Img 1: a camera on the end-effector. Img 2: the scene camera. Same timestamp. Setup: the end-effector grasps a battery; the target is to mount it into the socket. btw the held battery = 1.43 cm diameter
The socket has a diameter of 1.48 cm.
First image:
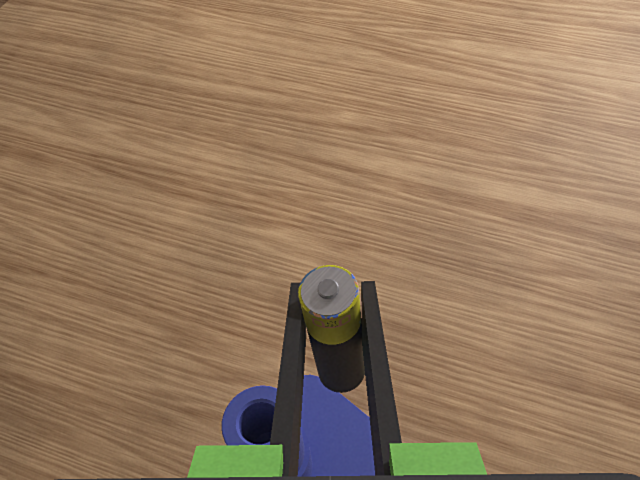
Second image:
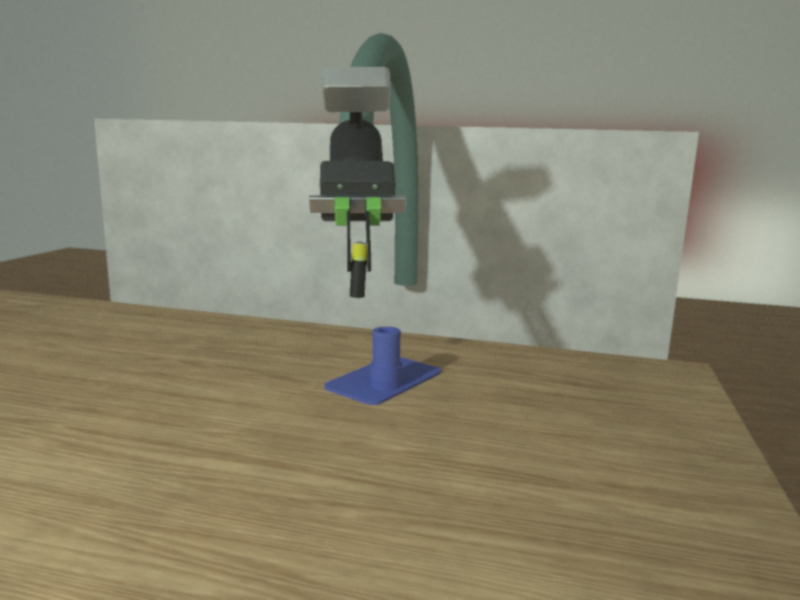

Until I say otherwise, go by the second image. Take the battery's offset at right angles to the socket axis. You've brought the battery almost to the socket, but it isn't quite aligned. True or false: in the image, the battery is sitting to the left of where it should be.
True

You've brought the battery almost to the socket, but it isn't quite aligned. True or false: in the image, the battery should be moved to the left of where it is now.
False

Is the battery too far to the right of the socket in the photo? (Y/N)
N

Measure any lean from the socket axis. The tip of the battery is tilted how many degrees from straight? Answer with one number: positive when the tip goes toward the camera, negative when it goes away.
+2°

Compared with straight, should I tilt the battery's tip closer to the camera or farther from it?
Farther from the camera.

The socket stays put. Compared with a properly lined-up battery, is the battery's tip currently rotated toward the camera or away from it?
The tip is rotated 2° toward the camera.

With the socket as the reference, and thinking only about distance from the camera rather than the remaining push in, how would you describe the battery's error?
Closer to the camera than the target

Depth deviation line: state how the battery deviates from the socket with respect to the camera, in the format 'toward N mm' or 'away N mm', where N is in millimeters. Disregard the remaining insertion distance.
toward 4.9 mm

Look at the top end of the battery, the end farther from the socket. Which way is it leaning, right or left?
Right
